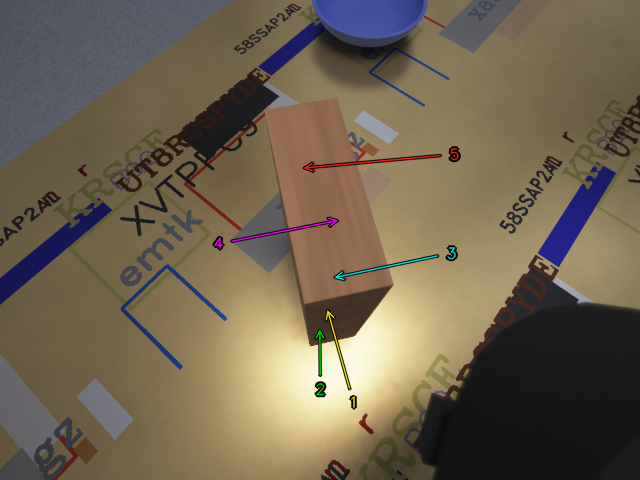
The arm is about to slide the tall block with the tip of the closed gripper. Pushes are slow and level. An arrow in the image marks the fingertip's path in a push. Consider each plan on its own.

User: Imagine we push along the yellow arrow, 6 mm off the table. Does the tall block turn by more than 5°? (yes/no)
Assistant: no

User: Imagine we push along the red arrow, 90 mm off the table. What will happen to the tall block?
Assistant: It starts to tip over.

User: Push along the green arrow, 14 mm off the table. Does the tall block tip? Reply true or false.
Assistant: false
